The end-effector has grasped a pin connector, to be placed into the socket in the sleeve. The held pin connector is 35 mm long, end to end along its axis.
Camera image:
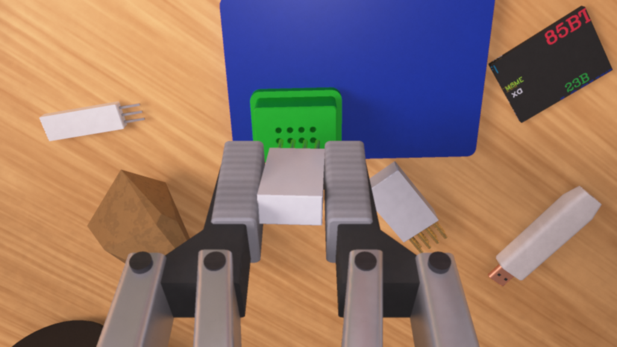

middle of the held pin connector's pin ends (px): (299, 146)
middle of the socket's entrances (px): (296, 135)
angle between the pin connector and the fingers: 17 degrees
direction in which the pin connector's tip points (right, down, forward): [0.05, -0.47, 0.88]
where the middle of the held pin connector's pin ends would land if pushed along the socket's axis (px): (299, 135)
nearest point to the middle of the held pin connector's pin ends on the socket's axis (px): (295, 146)
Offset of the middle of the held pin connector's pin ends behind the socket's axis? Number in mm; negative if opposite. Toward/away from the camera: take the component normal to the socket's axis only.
-0.1
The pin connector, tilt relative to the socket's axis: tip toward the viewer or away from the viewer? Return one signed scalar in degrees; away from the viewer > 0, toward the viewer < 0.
-3
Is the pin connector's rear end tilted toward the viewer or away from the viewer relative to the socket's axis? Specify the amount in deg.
away, 3 degrees
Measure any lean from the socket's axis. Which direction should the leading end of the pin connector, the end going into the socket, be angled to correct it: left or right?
left
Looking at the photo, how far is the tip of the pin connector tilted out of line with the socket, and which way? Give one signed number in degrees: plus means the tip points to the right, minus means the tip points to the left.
3°
